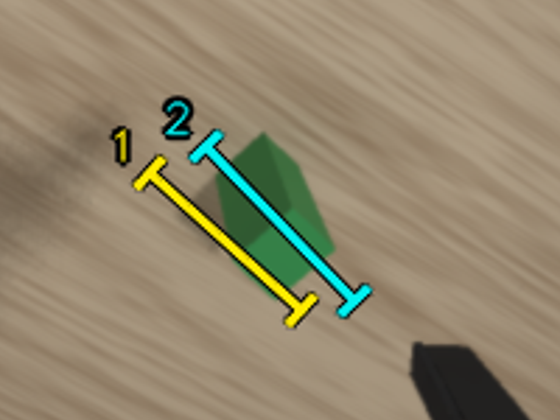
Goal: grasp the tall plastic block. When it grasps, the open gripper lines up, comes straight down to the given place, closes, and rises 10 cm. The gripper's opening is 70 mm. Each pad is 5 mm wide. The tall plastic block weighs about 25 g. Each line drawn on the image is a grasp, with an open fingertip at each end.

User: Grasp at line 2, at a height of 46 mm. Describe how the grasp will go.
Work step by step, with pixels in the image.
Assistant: Open fingertips: (205, 146) and (354, 301)
Way in: clear.
The fingers overlap it by 18 mm from their tips.
Width at the pads: 18 mm
Once gripped, the pads press on it head-on.
Weight: about 25 g
Center of mass: (268, 208), 2 mm horizontally from the middle of where it's gripped
The pads can hold that.
Answer: It's held firmly, and lifts cleanly.
